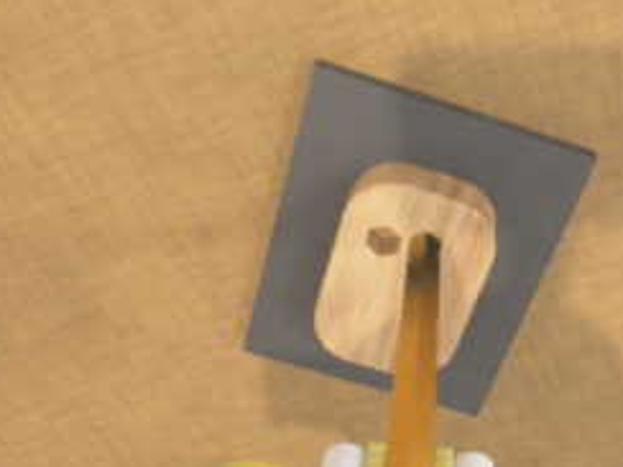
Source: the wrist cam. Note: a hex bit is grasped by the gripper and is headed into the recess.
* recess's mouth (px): [382, 242]
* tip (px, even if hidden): [424, 245]
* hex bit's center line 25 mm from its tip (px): [420, 310]
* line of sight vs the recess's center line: 31 deg
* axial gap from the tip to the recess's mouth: 12.6 mm
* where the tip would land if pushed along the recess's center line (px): [429, 215]
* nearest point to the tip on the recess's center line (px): [375, 273]
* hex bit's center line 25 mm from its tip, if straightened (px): [414, 317]
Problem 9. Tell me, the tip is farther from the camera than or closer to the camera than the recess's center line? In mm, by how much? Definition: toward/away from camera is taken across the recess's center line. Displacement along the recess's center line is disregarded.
8.7 mm closer
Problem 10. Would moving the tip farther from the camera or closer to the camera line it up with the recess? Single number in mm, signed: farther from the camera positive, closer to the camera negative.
+8.7
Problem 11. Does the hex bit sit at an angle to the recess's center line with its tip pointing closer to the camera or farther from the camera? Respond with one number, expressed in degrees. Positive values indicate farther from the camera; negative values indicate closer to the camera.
+4
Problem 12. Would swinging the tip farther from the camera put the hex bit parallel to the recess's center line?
no
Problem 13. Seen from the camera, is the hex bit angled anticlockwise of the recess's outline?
Yes
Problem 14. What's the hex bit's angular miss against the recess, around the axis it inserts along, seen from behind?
13 degrees counterclockwise
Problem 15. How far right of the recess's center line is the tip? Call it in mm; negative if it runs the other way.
+8.8
